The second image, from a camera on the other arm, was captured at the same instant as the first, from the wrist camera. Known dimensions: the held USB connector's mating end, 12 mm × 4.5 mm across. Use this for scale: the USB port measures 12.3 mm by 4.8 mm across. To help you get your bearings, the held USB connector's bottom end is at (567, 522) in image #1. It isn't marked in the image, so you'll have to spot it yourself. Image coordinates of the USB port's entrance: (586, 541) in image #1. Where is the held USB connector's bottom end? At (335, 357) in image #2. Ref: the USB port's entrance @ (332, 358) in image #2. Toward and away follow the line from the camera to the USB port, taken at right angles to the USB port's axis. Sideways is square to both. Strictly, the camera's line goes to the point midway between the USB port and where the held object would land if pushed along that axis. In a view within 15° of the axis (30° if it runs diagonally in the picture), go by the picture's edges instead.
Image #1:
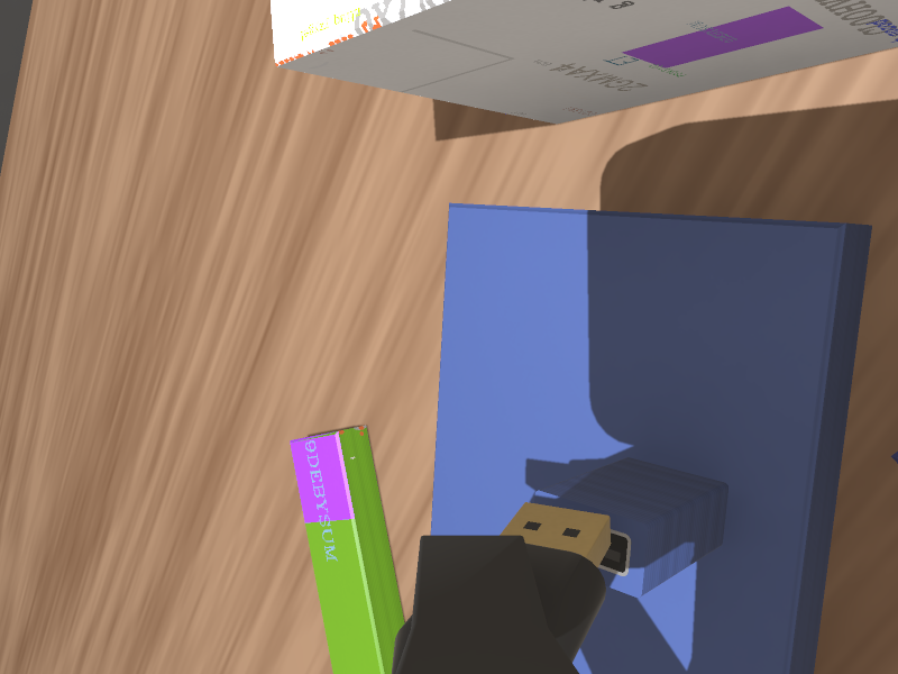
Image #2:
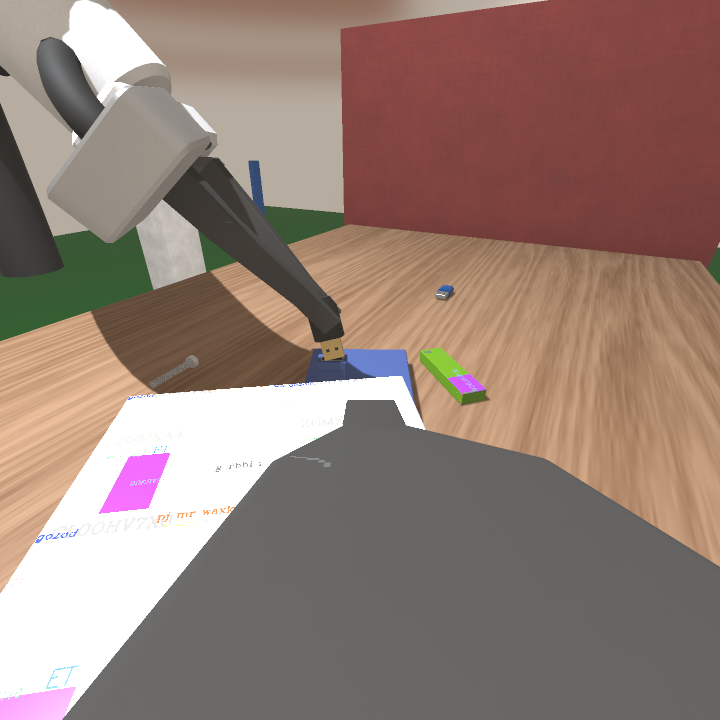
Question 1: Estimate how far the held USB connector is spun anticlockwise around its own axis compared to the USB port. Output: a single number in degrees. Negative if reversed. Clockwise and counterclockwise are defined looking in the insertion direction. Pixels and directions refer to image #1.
1.9
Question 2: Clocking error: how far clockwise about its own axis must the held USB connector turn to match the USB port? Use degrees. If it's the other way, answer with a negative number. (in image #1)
1.9
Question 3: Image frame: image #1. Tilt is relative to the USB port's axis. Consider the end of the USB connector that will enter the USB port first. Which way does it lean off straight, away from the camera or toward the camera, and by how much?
Away from the camera, 4.1°
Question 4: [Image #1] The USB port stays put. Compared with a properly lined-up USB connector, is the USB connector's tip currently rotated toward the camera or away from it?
The tip is rotated 4.1° away from the camera.
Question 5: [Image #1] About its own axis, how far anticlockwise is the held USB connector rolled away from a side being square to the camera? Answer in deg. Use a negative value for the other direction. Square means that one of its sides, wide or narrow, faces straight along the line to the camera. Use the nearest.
30.8
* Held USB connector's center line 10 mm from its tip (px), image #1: (540, 562)
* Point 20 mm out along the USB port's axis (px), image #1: (495, 586)
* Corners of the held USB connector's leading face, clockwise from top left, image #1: (524, 500), (610, 514), (611, 544), (526, 529)
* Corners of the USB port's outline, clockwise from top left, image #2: (322, 356), (342, 356), (342, 360), (321, 360)
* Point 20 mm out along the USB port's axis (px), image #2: (331, 328)
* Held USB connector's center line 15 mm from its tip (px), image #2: (328, 333)
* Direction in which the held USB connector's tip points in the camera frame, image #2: [0.24, 0.93, 0.28]
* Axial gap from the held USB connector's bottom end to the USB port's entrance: 0.2 cm
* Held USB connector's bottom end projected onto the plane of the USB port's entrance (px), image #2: (335, 360)
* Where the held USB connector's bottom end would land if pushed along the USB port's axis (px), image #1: (575, 519)
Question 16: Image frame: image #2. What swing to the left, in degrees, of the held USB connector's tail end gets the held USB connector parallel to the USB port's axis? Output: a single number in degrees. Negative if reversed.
-12.7
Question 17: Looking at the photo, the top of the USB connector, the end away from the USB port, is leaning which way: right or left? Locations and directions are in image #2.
left
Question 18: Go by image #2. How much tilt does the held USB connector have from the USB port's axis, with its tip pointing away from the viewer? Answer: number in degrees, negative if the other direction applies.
-14.1
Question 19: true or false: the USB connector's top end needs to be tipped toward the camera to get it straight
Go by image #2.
true
